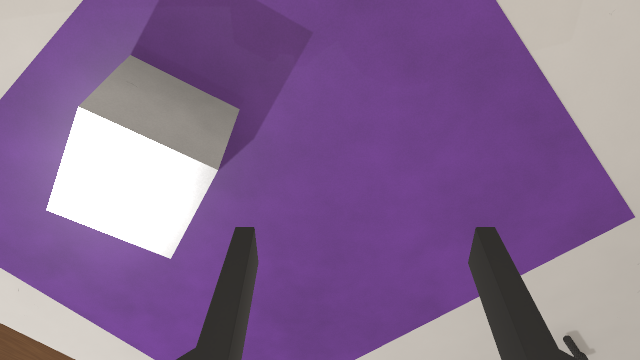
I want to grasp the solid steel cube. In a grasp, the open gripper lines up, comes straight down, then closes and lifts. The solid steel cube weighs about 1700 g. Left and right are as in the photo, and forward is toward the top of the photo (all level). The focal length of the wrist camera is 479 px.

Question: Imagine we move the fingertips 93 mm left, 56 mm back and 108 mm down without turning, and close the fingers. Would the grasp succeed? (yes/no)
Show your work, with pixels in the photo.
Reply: Open fingertips: (120, 189) and (234, 189)
Their height above the table: 17 mm
Way in: clear.
The fingers overlap it by 43 mm from their tips.
They meet a corner or a slope.
That's too steep for friction to hold.
Answer: no

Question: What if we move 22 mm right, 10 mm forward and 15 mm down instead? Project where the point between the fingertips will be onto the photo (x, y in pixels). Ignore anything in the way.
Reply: (434, 188)

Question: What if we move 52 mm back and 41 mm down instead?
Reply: (351, 272)

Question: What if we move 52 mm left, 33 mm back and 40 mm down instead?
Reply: (224, 239)

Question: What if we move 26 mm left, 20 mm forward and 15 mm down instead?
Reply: (274, 158)

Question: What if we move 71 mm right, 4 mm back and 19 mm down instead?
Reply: (576, 217)

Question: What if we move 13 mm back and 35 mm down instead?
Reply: (356, 207)

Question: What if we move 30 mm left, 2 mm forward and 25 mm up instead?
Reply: (249, 308)

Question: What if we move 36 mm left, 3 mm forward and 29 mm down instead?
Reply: (253, 182)
